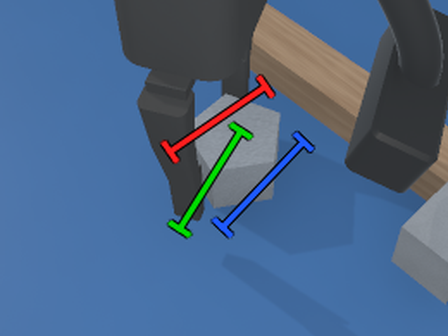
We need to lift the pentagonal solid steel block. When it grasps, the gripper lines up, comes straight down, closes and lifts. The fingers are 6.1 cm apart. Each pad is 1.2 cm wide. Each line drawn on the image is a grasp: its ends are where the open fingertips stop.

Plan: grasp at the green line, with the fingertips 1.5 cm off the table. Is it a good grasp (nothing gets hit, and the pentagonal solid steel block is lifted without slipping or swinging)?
No.
